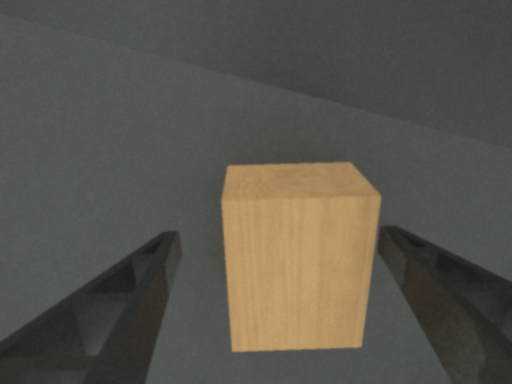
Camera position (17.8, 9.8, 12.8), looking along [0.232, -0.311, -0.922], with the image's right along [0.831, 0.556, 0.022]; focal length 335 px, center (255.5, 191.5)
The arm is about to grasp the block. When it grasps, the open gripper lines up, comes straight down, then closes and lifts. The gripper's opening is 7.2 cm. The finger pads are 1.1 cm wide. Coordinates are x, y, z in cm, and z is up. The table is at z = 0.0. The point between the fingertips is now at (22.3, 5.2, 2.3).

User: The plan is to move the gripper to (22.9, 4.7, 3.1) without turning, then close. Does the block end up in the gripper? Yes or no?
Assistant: Yes

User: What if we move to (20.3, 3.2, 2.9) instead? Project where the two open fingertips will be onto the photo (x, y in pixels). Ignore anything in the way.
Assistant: (101, 265) and (306, 259)

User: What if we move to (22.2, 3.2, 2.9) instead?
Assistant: (149, 289) and (346, 284)
